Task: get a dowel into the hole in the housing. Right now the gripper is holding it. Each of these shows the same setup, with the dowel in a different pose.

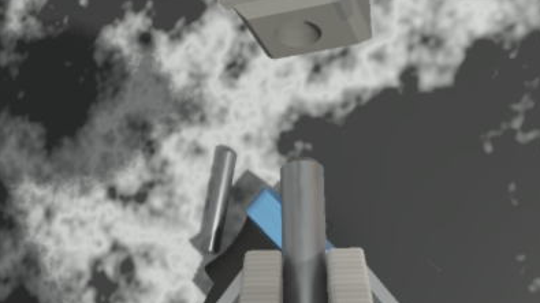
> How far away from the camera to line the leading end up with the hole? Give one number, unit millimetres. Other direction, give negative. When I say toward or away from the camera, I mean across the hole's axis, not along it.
0.0

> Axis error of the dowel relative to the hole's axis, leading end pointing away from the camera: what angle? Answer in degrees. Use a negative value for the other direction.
0

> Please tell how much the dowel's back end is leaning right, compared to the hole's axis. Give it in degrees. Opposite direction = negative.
0

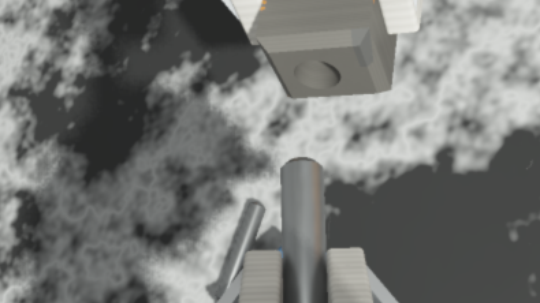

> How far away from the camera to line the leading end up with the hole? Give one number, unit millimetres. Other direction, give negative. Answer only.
1.4

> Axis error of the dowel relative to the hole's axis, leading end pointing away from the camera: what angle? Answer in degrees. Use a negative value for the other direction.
-5

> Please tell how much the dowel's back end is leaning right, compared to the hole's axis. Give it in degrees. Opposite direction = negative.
9

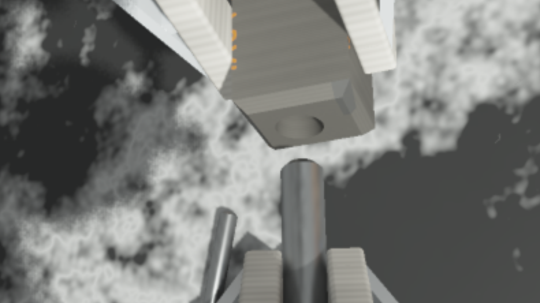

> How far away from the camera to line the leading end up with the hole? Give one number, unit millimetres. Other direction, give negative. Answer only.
0.1

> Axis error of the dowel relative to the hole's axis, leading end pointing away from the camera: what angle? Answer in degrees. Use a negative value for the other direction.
0

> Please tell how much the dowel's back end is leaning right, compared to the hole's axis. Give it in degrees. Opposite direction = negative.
0

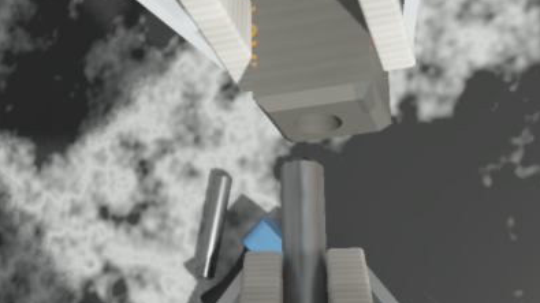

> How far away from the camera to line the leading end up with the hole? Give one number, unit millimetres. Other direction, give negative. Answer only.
2.9

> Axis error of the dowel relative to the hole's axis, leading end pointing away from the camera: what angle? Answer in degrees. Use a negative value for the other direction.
2

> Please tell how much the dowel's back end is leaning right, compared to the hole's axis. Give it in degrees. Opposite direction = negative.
0

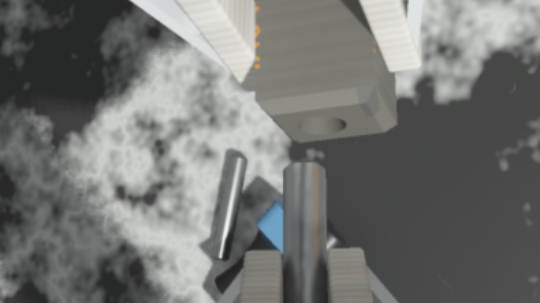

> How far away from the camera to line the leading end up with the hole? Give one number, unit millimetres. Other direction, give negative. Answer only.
0.1

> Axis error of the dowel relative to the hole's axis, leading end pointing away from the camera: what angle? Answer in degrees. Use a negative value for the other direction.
8

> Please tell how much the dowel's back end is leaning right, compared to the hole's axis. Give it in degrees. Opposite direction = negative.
0

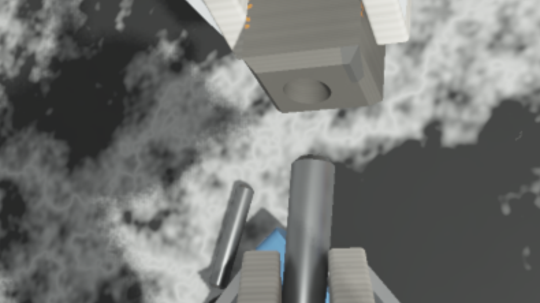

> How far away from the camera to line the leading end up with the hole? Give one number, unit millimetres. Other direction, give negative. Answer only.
3.1

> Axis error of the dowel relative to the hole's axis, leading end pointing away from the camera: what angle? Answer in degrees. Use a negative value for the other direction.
-9

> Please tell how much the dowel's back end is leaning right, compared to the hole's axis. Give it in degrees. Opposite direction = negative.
0

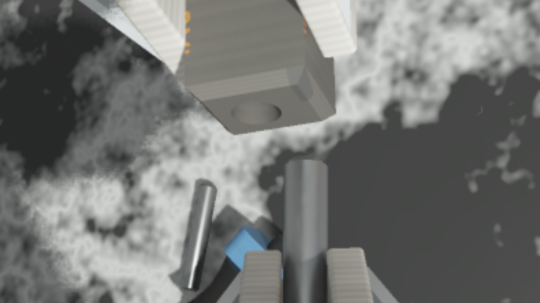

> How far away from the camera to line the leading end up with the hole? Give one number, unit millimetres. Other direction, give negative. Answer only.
-2.1

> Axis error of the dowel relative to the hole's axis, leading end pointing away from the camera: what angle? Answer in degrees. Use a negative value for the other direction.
-3

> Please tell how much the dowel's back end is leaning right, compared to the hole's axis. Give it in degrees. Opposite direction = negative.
-2

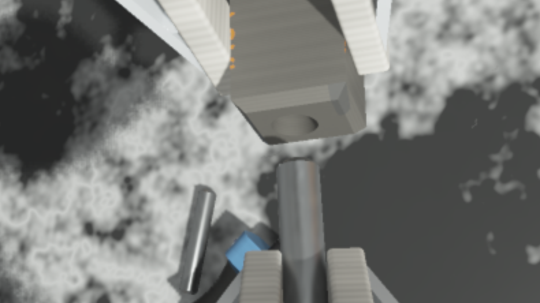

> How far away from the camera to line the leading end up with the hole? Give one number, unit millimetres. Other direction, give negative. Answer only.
6.9

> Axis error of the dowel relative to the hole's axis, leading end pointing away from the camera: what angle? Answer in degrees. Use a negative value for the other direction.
0

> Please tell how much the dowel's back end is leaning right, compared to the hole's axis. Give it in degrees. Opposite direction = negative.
2
